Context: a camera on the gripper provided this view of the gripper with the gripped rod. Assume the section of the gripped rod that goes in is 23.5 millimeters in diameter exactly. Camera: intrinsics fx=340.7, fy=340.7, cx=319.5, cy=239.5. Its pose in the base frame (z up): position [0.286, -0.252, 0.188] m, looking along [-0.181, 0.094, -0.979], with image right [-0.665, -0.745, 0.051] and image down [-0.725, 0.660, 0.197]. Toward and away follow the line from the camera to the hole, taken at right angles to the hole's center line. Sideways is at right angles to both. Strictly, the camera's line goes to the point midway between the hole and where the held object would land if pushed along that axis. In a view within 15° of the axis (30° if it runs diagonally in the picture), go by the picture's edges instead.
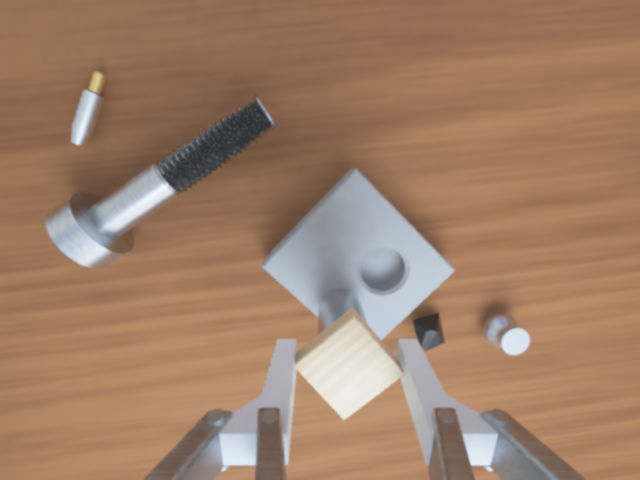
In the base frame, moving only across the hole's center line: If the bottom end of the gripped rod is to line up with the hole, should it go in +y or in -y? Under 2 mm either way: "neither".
-y
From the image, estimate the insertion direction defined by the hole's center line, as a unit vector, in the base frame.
[0.00, 0.00, -1.00]
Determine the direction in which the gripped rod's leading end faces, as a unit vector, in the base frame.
[-0.06, -0.02, -1.00]
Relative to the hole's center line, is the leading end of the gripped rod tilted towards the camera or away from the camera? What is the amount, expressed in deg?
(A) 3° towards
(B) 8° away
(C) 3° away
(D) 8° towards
C
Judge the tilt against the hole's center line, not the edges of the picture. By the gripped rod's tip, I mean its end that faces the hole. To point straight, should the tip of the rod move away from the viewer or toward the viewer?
toward
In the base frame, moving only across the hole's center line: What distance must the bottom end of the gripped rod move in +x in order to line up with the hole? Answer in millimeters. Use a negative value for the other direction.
-2
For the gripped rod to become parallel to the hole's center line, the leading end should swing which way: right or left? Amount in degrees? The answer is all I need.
left, 2°
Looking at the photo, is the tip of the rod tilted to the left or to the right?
To the right.
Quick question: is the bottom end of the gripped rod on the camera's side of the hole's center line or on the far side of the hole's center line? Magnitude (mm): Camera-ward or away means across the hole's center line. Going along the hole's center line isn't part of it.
far side, 6 mm
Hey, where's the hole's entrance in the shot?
(383, 270)
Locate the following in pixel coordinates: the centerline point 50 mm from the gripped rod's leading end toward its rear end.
(347, 355)
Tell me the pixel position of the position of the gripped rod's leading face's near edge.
(330, 290)
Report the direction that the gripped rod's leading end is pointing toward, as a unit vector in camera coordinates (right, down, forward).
[0.00, -0.17, 0.99]
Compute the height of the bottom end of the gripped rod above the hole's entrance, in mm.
7 mm
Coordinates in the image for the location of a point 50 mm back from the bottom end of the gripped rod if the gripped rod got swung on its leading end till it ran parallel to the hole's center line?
(353, 359)
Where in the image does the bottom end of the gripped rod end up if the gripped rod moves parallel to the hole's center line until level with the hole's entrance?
(338, 304)
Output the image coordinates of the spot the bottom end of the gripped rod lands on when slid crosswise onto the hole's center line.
(386, 273)
